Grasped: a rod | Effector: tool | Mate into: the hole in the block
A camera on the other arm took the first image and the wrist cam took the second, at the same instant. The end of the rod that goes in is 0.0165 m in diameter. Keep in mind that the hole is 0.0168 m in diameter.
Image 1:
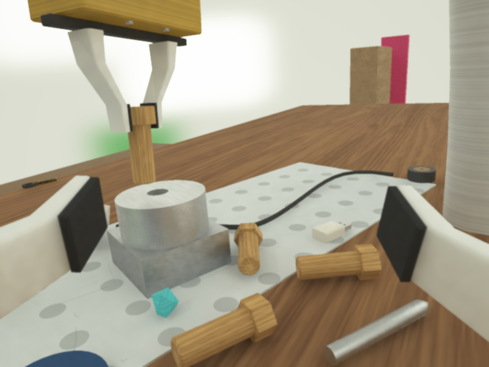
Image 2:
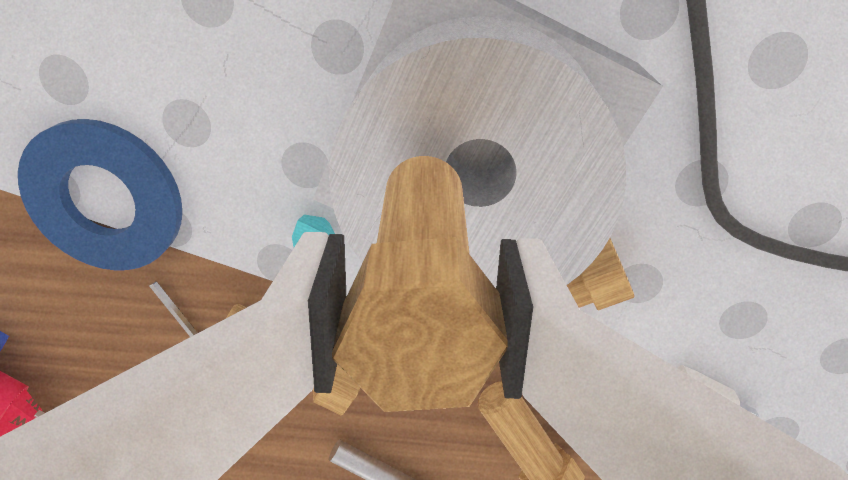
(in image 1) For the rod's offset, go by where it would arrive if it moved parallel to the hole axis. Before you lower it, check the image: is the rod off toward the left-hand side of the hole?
Yes
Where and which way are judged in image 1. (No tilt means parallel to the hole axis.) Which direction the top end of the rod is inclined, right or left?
It is inclined to the right.
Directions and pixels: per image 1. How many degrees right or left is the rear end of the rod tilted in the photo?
3° right.
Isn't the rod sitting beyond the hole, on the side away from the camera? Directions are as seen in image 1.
No
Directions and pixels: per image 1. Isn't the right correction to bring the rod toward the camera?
No
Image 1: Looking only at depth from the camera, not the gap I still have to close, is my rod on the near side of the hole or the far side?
It's on the near side.
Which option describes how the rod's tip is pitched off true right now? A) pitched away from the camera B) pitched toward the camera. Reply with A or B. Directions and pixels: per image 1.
B
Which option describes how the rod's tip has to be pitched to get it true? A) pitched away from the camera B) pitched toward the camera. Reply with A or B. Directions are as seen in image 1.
A
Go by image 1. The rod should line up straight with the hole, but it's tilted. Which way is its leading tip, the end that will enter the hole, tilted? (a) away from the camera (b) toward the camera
b
